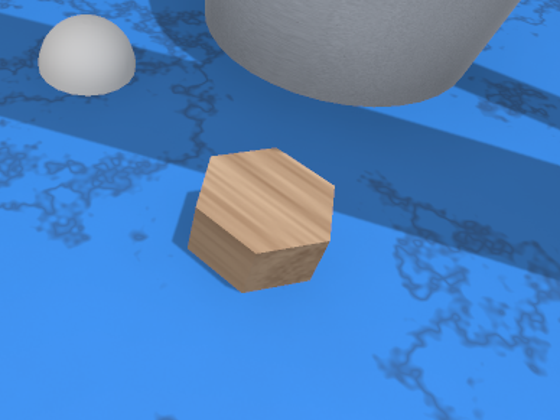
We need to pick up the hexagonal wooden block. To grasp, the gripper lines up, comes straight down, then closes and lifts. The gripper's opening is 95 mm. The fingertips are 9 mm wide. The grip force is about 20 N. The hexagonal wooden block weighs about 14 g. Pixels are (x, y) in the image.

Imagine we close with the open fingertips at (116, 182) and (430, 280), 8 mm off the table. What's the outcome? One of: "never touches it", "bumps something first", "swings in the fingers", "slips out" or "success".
success
